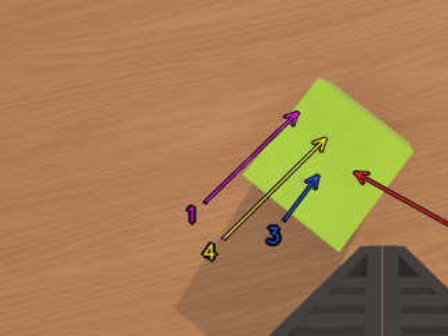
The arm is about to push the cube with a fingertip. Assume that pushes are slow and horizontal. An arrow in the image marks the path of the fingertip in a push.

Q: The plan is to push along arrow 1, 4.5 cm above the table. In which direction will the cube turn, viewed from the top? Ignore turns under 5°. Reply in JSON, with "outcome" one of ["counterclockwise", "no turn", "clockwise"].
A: {"outcome": "clockwise"}
